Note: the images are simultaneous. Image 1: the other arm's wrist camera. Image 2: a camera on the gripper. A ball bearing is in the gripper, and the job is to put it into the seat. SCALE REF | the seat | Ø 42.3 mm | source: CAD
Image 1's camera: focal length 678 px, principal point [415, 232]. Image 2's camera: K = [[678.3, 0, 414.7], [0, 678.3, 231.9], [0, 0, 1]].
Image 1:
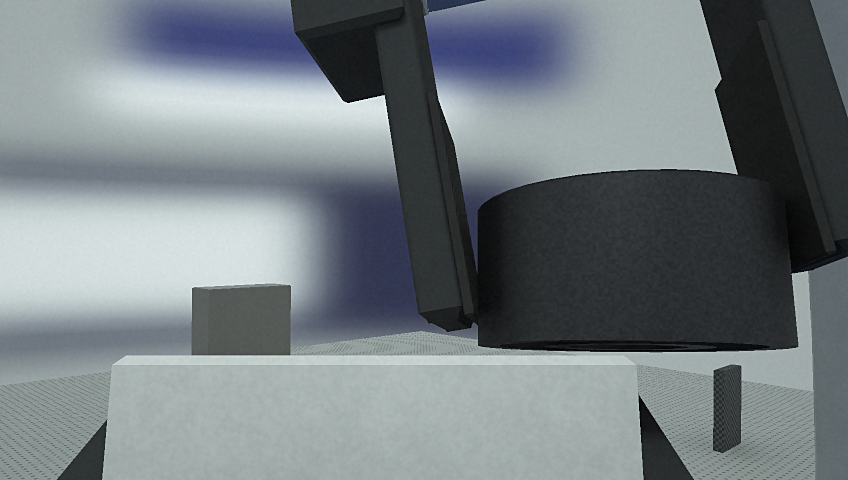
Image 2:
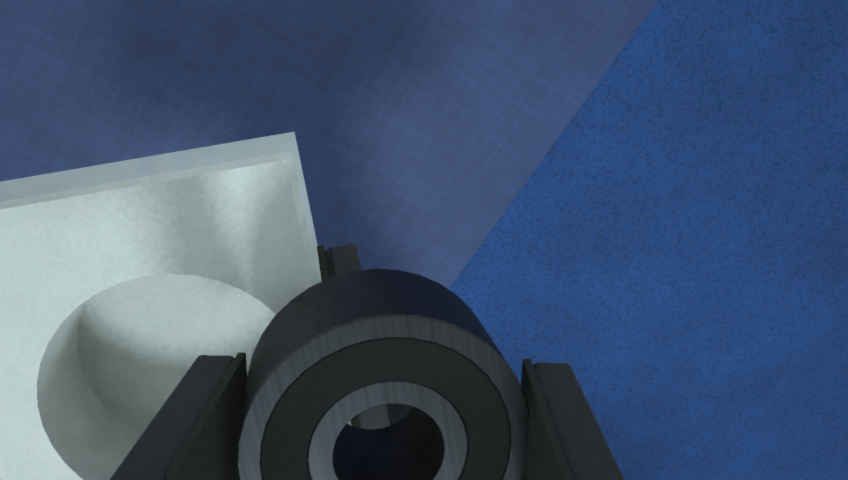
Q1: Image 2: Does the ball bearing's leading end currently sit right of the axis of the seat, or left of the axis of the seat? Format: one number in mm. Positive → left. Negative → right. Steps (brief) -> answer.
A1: Leading end at [374, 387], seat at [178, 397]
Gap along the axis ≈ 1.5 mm
Pushed straight in, it lands at [373, 382]
Its miss has a component of 193.6 px right
Scale that way ≈ 6.18 px/mm
Offset = 193.6 / 6.18 = 31.3 mm
So: -31.3

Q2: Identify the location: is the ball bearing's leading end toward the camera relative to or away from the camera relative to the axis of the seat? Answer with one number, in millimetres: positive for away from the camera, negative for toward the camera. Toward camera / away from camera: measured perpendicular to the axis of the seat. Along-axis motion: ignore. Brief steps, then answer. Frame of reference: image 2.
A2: Image 2: leading end at [374, 387], seat at [178, 397]
Image 1: leading end at [627, 347], seat at [402, 358]
Let g be the gap along the axis, d the offset away from image 2's camera, and s the offset to the right in image 2
s ≈ 31.3 mm
In image 2 it looks -9.8 mm out along the axis: 0.51 g + 0.83 d - 0.22 s = -9.8
In image 1 it looks 1.5 mm out along the axis: 1.0 g + 0.01 d = 1.5
Solving: g = 1.5 mm, d = -4.5 mm
So: -4.5

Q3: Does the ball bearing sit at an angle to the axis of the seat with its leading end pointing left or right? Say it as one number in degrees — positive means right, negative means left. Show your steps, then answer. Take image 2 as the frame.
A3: Leading end at [374, 387]
10 mm back along its center line: [381, 418]
If it were straight, that would be at [380, 419]
The difference has a component of 0.8 px right
At about 6.51 px/mm, that's 0.8 / 6.51 = 0.1 mm
Its back end leans asin(0.1 / 10) = 1° that way, so its leading end points left
So: -1

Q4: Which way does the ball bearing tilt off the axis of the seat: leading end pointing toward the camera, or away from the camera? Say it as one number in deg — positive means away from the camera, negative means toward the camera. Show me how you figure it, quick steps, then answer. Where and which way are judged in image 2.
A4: If it were straight, the ball bearing would be seen about 29° from end-on
It's seen about 29° from end-on
Its back end leans 29 - 29 = 0°
So: 0
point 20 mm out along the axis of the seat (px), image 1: [402, 222]
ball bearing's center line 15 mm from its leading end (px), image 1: [622, 240]
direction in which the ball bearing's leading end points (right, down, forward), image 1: [-0.02, 0.98, -0.20]
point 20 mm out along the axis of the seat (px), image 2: [150, 473]
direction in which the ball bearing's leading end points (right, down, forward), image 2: [-0.16, -0.26, 0.95]
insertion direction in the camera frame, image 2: [-0.15, -0.27, 0.95]
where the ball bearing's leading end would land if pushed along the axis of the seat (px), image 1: [628, 357]

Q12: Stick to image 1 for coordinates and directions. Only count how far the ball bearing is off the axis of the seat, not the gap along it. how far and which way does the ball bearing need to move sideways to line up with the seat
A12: 31.6 mm left

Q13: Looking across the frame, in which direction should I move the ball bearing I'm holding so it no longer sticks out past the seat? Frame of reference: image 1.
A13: To the left.
